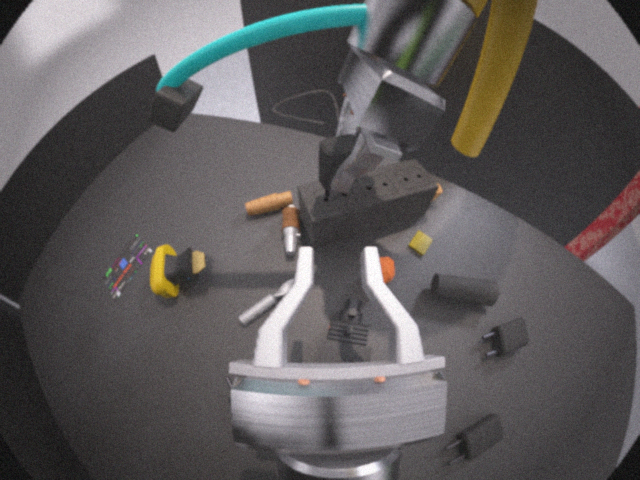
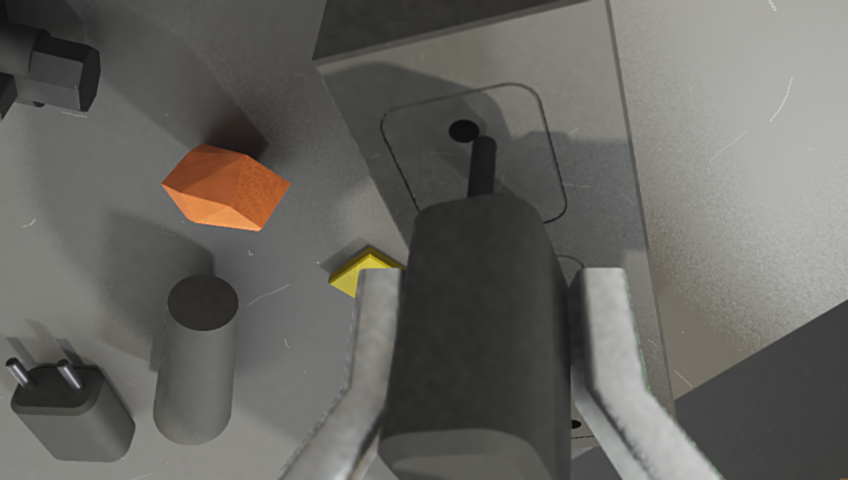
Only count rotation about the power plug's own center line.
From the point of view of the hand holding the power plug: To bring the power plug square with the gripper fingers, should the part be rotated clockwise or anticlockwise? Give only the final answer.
Clockwise
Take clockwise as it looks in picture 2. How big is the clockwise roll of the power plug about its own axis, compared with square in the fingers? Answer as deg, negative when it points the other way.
-21
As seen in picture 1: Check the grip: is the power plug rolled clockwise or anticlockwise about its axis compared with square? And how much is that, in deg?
Anticlockwise, 21 deg
